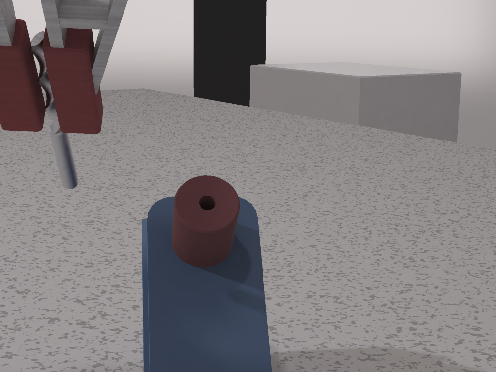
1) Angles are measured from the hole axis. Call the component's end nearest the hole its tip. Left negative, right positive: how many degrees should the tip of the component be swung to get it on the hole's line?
-2°
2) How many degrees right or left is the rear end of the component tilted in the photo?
2° left.
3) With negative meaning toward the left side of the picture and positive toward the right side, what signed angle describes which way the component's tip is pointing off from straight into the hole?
+2°
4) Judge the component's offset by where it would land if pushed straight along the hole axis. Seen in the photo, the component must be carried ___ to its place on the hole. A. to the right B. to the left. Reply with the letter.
A
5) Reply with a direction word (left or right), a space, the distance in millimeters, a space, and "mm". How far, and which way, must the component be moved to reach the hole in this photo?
right 35.1 mm
